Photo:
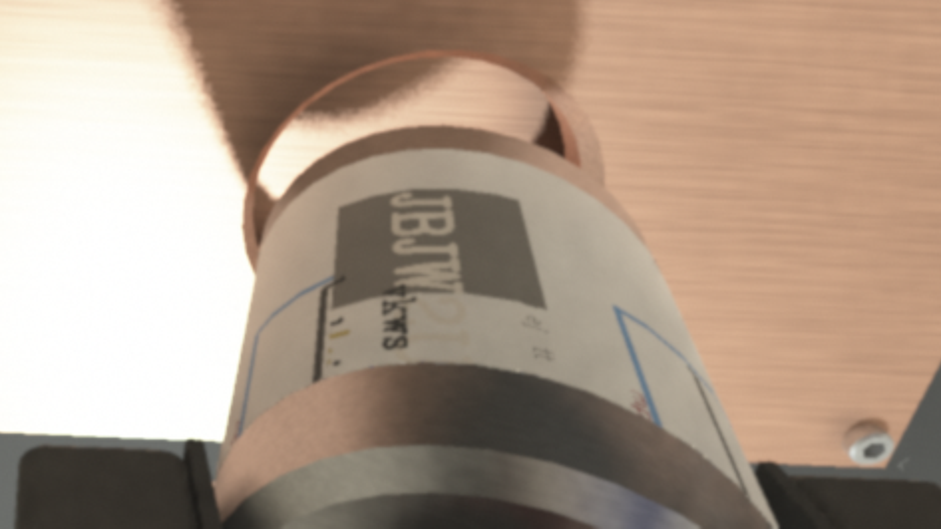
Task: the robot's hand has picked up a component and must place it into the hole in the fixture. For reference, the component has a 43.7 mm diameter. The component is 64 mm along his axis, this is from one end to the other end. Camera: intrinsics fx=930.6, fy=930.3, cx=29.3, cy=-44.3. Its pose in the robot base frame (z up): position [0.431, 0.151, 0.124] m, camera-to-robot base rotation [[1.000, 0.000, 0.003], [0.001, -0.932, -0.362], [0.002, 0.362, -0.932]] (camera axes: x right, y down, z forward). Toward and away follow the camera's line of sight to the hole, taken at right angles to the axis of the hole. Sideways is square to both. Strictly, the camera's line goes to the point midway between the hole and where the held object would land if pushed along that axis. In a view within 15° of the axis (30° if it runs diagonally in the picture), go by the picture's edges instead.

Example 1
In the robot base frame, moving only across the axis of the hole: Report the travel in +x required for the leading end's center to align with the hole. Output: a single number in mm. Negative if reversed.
2.8

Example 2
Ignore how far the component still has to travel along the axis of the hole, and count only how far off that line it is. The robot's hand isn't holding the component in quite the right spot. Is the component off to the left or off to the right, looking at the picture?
It's off to the left.

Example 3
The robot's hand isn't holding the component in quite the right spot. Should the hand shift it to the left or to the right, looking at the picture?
It should shift it to the right.

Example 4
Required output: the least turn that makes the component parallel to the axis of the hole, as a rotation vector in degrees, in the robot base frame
[3, 20, 0]

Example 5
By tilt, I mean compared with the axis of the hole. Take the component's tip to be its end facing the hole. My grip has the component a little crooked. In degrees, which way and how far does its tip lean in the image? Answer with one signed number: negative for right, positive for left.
-15°

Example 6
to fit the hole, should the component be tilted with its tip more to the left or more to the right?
left

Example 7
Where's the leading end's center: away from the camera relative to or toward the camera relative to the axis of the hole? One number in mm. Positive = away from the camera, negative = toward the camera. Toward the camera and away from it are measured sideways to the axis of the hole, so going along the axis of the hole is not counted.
-2.0

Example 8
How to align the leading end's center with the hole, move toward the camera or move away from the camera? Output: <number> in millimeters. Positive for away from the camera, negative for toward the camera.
2.0

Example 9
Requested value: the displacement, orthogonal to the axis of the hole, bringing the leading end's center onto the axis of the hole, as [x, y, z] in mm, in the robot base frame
[2.8, -0.6, 0.0]

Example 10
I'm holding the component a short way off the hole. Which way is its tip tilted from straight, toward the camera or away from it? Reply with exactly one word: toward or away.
away

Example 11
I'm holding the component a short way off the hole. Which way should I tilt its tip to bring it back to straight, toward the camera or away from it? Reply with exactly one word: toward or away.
toward
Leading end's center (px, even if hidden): (445, 280)
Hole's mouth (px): (421, 210)
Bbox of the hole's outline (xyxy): [256, 64, 588, 339]
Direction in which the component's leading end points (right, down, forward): [0.33, -0.30, 0.89]
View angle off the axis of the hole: 42°
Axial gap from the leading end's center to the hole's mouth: 14.4 mm
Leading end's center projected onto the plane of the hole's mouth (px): (400, 207)
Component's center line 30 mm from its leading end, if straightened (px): (583, 506)
